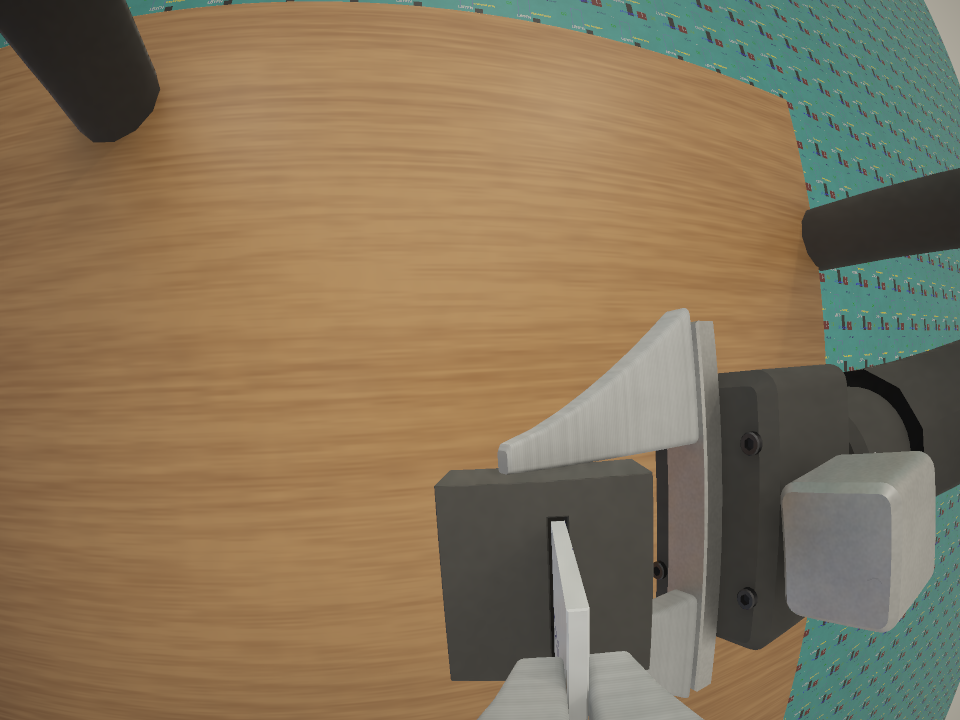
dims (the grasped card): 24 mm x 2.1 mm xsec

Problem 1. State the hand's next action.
It's lined up and straight, so slide it straight in.
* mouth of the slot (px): (559, 592)
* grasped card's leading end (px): (560, 593)
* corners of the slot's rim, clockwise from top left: (547, 518), (567, 516), (570, 658), (551, 659)
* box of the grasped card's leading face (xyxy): [550, 520, 567, 657]
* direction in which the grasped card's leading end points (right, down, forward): [0.09, 0.06, 0.99]
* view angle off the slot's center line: 23°
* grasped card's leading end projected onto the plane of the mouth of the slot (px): (559, 592)
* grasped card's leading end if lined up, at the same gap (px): (560, 593)
